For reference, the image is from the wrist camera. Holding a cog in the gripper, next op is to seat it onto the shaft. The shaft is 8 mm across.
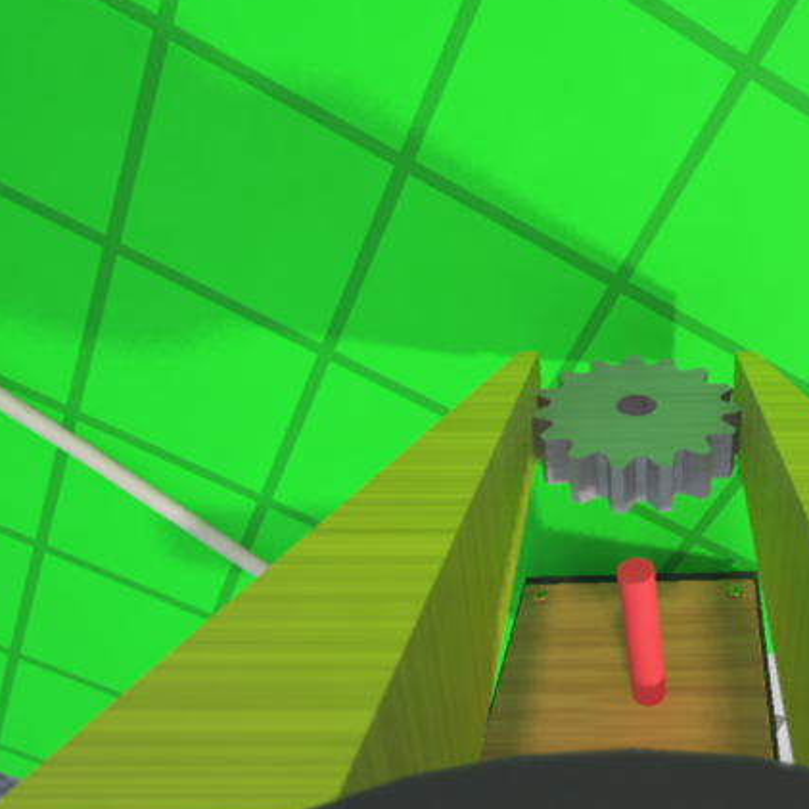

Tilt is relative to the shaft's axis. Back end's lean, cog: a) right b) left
a
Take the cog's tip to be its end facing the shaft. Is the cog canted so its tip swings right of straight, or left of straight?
Left
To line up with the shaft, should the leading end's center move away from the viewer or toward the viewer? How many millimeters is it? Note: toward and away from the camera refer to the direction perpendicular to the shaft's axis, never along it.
toward, 10.5 mm
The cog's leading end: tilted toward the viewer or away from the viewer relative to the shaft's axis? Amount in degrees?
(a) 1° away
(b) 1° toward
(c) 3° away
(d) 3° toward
c
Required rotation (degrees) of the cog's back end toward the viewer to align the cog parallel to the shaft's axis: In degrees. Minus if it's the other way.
-3
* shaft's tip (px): x=635, y=570
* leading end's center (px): x=636, y=447
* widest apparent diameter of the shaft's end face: 37 px
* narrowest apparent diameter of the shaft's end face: 25 px
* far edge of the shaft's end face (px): x=634, y=558
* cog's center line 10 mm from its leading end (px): x=636, y=407
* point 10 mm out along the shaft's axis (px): x=631, y=533
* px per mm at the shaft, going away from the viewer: 3.2
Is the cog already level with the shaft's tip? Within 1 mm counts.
no
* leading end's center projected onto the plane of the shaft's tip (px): x=645, y=537
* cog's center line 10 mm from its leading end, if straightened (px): x=632, y=406
